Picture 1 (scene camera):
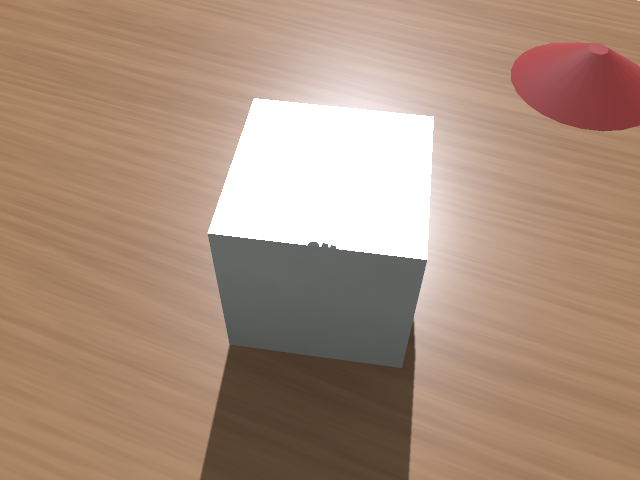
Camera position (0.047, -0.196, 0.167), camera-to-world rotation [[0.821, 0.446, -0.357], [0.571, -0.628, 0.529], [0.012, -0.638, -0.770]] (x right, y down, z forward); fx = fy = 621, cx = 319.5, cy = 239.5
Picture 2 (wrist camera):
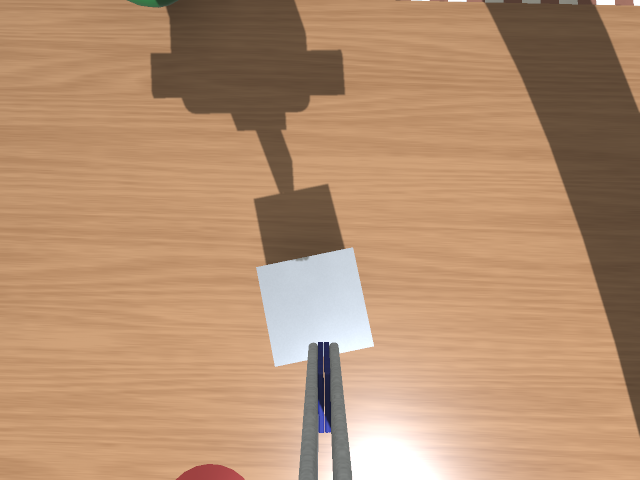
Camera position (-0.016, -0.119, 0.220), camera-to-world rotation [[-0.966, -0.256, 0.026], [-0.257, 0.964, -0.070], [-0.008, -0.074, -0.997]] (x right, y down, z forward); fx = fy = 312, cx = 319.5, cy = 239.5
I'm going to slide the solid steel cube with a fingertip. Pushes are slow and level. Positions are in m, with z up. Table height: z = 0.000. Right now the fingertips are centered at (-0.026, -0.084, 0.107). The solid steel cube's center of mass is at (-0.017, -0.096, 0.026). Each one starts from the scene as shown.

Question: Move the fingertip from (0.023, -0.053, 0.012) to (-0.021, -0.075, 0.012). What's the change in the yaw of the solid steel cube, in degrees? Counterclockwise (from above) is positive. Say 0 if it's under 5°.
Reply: 24

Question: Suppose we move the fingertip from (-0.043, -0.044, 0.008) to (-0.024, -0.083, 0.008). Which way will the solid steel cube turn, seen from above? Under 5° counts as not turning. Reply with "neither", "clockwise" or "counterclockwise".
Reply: neither

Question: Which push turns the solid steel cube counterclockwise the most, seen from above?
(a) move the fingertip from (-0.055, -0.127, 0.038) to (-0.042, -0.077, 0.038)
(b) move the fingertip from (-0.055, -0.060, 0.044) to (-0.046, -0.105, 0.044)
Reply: (b)

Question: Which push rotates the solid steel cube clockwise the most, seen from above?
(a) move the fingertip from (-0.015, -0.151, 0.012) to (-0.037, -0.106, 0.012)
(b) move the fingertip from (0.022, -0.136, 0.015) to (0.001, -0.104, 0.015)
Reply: (a)
